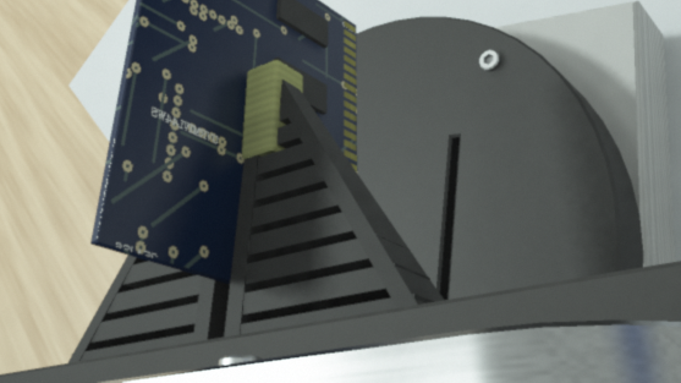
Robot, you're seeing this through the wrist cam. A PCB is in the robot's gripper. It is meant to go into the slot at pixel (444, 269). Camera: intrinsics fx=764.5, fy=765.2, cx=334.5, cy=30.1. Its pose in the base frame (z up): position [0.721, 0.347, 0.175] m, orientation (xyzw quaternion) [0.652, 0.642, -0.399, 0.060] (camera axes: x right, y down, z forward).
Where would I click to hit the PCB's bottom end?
(354, 156)
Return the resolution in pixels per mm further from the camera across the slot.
4.2
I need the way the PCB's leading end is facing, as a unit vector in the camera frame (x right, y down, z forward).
[0.65, 0.42, 0.63]
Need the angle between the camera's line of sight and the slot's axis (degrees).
32°
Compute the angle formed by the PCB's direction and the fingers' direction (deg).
91°
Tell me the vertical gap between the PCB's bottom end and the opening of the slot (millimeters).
34.0 mm
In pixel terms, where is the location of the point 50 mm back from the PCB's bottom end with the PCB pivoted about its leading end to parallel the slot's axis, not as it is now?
(148, 41)
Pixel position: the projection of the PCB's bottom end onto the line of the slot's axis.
(348, 225)
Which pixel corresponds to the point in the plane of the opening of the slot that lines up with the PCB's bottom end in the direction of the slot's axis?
(446, 208)
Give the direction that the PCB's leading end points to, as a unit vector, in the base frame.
[0.00, 0.07, -1.00]
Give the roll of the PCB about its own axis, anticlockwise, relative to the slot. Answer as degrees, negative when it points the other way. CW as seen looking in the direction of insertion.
10
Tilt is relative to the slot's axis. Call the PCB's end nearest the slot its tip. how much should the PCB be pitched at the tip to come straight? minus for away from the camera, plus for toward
-4°
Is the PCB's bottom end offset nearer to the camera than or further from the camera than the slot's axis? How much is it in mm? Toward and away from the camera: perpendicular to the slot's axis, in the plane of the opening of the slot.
further, 5.6 mm
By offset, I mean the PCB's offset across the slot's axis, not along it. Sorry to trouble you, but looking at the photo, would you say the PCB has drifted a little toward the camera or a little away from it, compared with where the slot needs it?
away
